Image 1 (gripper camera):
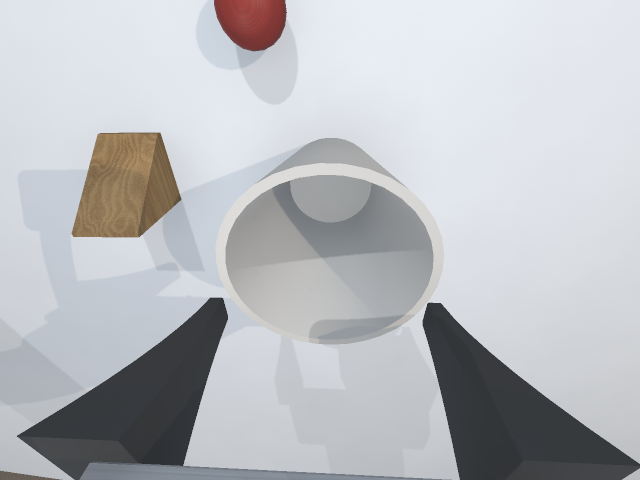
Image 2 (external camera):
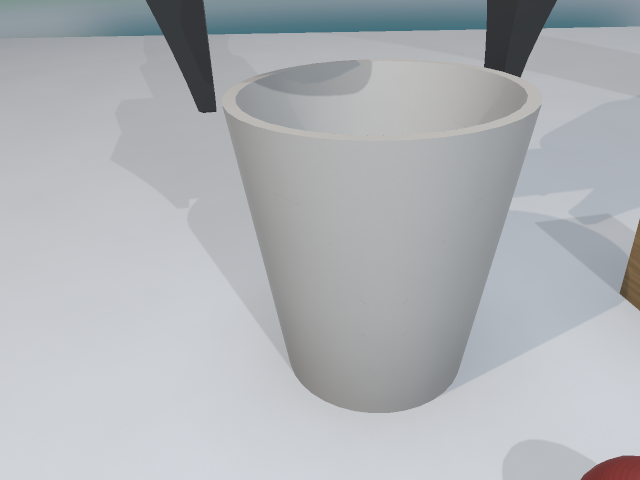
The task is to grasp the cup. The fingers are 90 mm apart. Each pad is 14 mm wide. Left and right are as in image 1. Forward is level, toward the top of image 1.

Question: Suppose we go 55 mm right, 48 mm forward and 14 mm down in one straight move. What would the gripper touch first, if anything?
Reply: The cup
